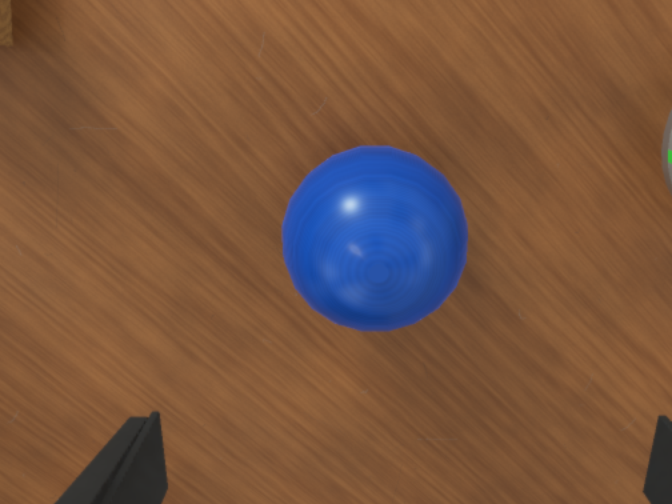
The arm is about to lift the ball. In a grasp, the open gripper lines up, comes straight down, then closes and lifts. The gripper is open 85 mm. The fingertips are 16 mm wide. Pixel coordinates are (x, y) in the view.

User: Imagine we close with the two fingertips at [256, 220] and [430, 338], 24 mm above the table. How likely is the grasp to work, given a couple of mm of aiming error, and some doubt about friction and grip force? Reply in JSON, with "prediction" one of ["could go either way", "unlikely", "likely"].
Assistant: {"prediction": "could go either way"}
